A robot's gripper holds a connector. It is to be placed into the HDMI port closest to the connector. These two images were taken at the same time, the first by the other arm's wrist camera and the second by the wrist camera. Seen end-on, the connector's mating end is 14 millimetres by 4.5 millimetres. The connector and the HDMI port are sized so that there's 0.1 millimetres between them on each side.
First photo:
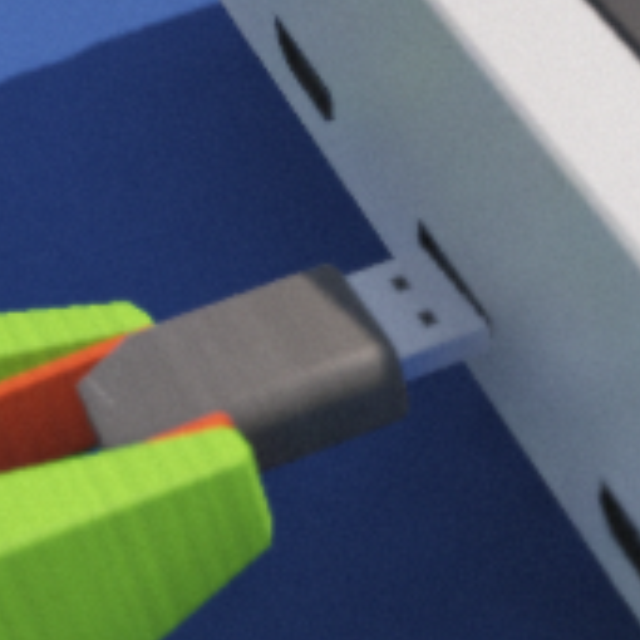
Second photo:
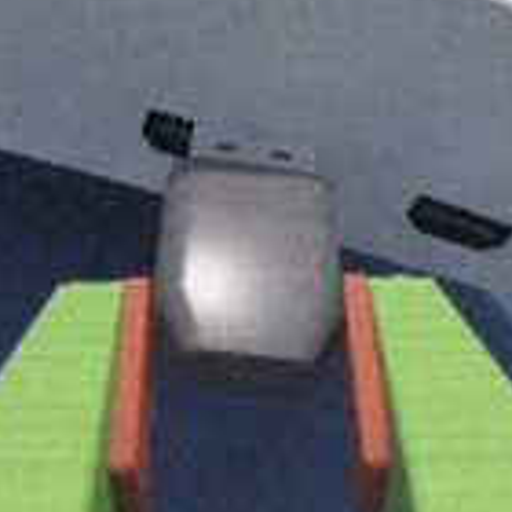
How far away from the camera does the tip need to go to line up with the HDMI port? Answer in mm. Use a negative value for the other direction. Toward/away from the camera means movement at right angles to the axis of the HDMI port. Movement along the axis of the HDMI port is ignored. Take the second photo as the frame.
1.4

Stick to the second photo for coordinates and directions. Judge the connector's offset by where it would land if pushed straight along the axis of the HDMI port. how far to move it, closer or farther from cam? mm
farther, 1.4 mm

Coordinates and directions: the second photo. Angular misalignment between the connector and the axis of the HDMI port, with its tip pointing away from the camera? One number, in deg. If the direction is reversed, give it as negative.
1

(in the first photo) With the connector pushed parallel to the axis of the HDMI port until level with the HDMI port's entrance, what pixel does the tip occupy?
(477, 297)

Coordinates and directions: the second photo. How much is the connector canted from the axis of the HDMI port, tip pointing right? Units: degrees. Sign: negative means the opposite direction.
1

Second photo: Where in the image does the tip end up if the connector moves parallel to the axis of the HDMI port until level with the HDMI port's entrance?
(250, 136)

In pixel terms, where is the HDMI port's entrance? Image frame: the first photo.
(453, 286)

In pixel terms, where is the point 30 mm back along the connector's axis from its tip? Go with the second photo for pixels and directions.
(245, 332)

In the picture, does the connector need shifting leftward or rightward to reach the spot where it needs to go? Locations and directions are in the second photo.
It needs shifting leftward.

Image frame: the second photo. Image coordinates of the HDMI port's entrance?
(202, 144)

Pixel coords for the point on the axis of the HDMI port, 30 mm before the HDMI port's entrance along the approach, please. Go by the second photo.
(192, 329)

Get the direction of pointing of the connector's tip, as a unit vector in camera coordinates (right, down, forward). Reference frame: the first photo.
[0.91, -0.36, 0.20]

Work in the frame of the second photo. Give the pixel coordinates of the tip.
(250, 145)

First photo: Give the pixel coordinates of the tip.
(458, 304)

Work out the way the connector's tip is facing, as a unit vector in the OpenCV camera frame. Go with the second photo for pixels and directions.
[0.00, -0.71, 0.70]

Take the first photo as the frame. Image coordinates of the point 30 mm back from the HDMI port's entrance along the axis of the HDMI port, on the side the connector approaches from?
(161, 400)

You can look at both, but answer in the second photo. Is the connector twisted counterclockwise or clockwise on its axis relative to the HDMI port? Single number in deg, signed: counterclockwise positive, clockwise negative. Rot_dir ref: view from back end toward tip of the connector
12

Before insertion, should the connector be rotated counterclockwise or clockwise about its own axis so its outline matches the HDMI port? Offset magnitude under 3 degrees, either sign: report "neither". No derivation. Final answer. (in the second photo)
Clockwise

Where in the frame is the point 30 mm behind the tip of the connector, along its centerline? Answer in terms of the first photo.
(152, 418)
